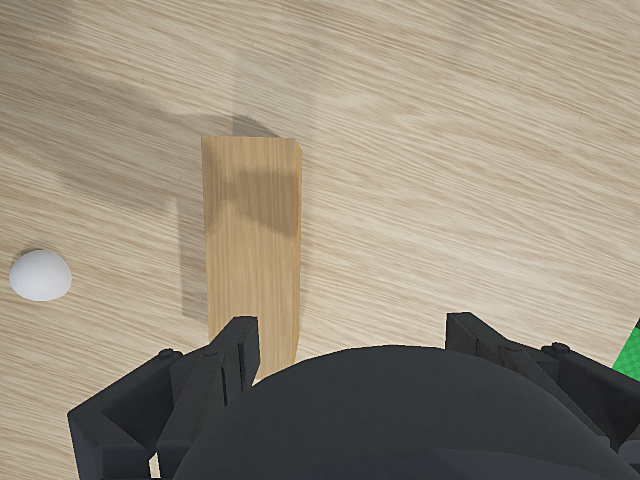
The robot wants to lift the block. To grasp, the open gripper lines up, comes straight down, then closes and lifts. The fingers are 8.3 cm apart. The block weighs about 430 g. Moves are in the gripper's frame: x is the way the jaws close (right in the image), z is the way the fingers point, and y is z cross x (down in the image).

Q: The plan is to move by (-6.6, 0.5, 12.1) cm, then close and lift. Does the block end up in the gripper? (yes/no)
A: yes

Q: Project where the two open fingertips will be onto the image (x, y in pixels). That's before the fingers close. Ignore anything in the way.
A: (213, 275) and (310, 273)
